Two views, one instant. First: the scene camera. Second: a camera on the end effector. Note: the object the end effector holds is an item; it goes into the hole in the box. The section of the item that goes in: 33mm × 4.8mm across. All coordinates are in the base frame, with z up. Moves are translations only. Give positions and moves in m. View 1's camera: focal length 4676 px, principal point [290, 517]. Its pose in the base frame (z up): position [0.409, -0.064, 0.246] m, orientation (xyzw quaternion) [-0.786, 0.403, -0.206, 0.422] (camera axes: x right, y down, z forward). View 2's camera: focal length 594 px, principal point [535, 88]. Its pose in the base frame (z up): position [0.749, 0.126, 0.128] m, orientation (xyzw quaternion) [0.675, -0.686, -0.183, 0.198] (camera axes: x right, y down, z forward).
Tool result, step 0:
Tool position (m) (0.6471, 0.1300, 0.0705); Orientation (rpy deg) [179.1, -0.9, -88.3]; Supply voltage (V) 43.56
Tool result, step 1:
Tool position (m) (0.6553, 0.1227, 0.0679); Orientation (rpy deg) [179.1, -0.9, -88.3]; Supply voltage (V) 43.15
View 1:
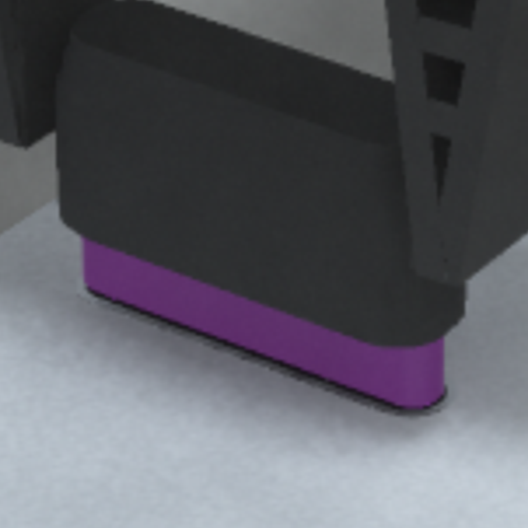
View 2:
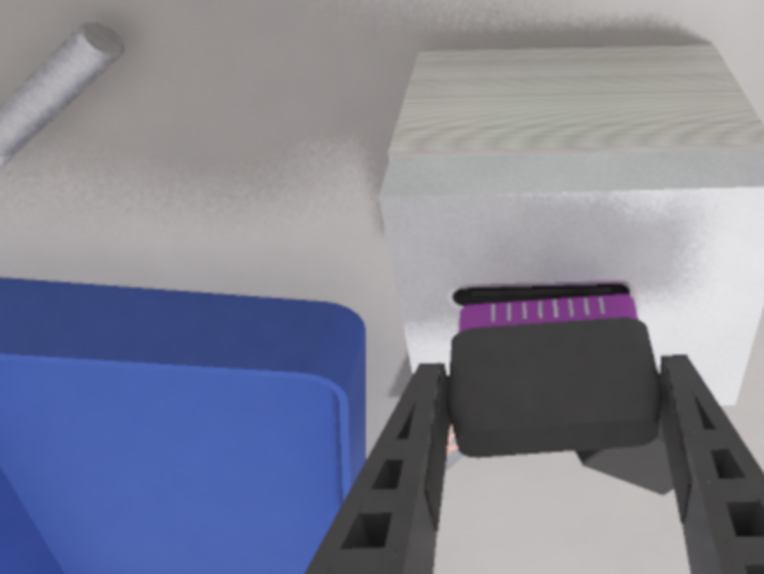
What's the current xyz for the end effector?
(0.6553, 0.1227, 0.0679)
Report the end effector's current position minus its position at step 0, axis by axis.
(0.0082, -0.0073, -0.0026)
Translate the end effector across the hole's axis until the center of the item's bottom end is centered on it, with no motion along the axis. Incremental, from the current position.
(0.0016, 0.0010, 0.0000)
